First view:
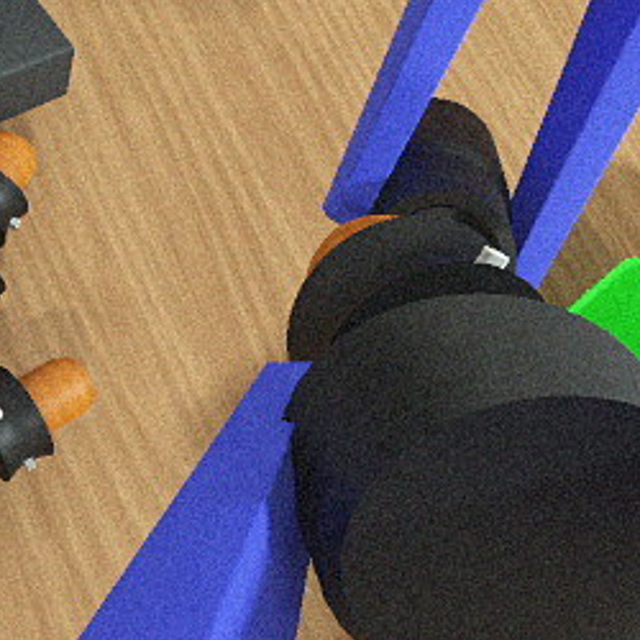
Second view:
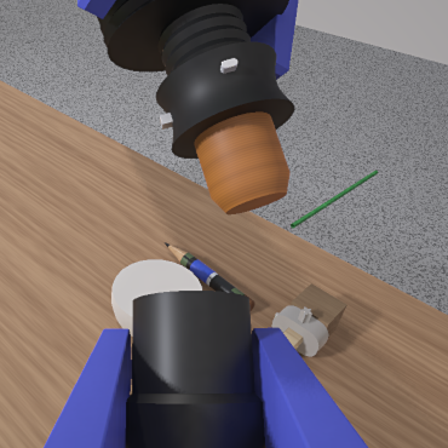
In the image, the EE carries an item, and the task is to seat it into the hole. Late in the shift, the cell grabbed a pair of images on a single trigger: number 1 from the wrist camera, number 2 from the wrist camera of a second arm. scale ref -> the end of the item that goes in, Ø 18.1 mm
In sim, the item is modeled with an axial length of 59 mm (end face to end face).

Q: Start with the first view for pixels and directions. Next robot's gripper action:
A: Tilt the item's back end 18° left, pivoting on its tip. Move the item 11.3 mm right and 10.0 mm farther from the camera. Then slide it straight in.
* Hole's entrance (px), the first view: [440, 262]
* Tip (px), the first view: [363, 264]
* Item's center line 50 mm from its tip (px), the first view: [515, 491]
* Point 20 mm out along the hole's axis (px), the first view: [446, 322]
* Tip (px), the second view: [255, 203]
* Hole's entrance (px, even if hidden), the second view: [190, 301]
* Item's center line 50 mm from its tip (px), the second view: [191, 6]
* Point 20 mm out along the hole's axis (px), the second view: [188, 214]
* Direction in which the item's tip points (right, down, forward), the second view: [0.28, 0.95, -0.14]
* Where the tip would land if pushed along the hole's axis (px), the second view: [262, 299]
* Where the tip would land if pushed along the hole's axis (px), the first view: [367, 206]
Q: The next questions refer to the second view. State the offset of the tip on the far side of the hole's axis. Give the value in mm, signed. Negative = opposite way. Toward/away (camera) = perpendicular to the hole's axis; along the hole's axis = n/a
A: -0.4
